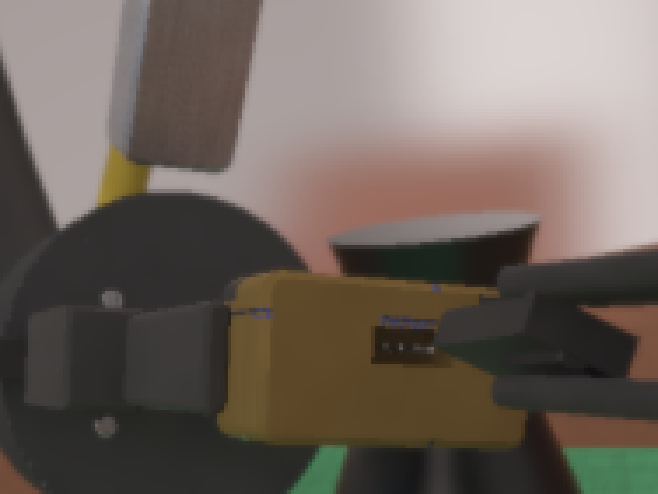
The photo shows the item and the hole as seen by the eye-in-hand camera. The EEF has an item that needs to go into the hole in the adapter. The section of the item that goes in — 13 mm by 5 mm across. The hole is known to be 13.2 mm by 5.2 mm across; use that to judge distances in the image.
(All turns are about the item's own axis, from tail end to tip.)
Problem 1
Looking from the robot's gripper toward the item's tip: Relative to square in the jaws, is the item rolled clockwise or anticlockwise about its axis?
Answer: clockwise

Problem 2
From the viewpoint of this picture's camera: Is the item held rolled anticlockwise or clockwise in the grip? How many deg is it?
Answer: 19.8° clockwise

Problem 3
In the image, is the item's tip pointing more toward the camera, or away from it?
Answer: away

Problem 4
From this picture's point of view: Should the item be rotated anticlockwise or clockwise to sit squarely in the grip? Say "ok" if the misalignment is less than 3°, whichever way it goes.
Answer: anticlockwise
